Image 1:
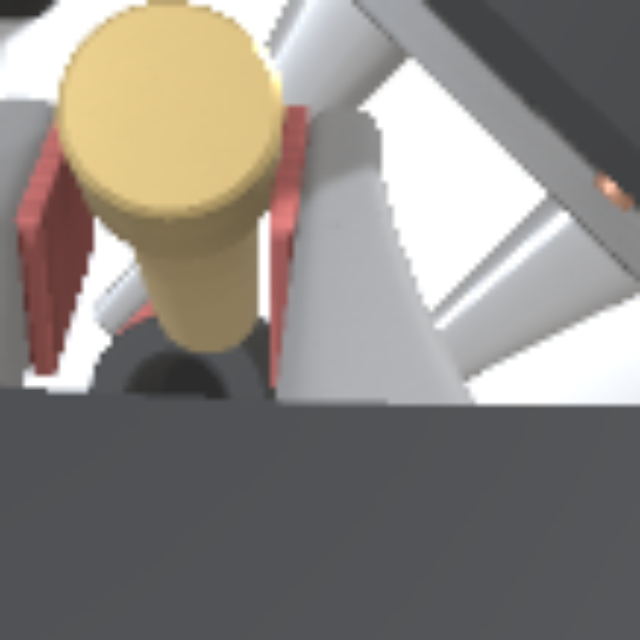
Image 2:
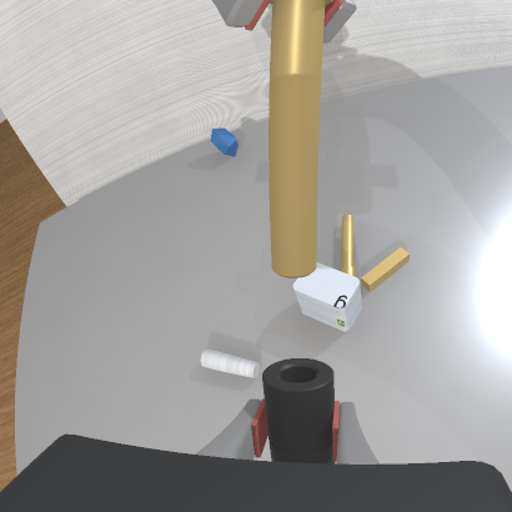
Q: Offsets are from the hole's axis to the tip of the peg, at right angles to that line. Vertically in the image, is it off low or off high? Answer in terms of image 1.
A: High
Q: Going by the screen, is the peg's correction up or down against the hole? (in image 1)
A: The correction is down on the screen.
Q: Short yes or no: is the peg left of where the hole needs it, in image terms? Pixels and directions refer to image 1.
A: No
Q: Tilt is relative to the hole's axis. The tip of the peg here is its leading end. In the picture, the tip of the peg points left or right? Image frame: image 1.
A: left
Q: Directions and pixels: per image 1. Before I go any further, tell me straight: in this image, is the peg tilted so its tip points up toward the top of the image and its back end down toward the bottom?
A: No
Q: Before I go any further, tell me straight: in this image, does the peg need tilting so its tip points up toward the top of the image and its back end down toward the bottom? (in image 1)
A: Yes
